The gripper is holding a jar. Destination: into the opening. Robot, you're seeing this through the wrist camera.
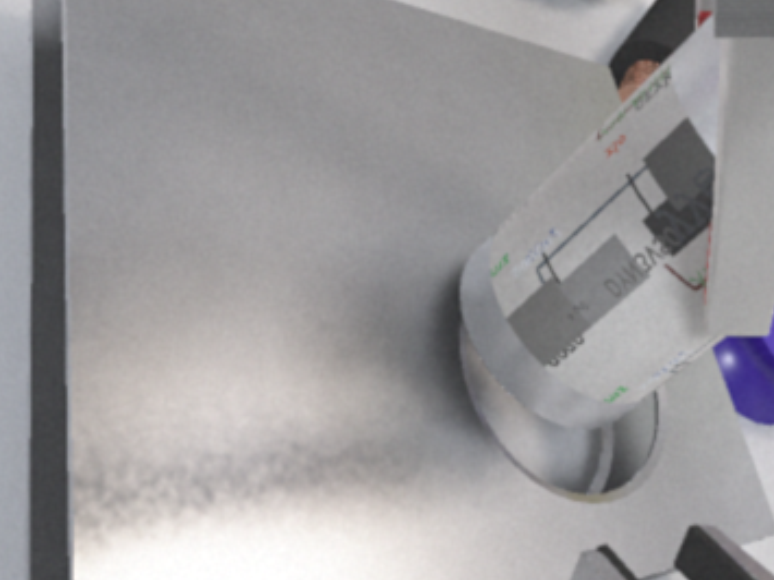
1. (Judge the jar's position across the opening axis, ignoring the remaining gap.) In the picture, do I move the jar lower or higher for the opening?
Move it lower in the picture.
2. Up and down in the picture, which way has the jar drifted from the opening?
Up
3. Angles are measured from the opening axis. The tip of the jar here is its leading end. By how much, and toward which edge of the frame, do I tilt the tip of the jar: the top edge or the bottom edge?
6° toward the top edge
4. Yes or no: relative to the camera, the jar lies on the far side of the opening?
No
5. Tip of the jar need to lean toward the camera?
No
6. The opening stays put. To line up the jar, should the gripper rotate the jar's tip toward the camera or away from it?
Rotate the tip 6° away from the camera.
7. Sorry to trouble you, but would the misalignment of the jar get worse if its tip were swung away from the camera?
No
